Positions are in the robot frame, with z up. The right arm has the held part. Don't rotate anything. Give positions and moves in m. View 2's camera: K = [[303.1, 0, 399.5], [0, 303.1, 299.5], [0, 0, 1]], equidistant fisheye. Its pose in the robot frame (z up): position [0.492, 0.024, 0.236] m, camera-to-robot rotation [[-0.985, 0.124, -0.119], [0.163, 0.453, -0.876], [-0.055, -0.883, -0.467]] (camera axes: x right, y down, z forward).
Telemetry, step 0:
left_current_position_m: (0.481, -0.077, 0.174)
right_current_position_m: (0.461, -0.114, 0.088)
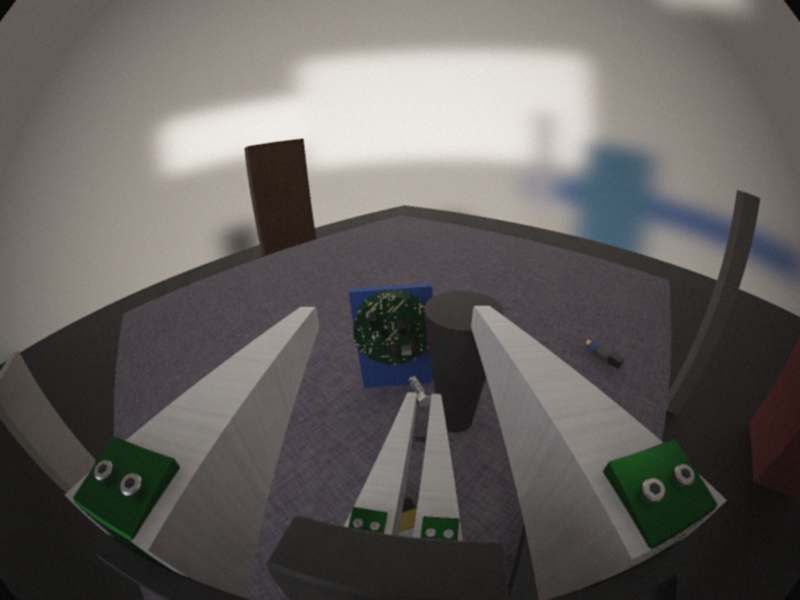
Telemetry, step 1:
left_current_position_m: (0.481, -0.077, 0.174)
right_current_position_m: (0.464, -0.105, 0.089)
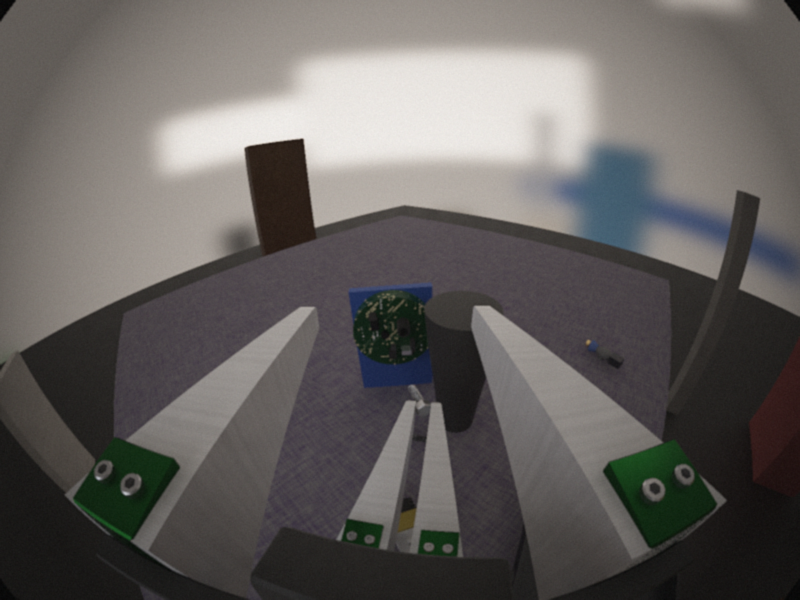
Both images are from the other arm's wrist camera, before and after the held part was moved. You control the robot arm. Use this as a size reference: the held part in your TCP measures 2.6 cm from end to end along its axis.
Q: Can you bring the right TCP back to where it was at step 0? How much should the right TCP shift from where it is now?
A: (-0.003, -0.009, -0.001)
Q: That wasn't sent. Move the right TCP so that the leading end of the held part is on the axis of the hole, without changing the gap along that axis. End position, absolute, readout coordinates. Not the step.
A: (0.466, -0.105, 0.093)
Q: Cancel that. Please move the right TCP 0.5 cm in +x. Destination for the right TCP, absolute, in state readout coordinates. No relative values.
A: (0.469, -0.105, 0.089)
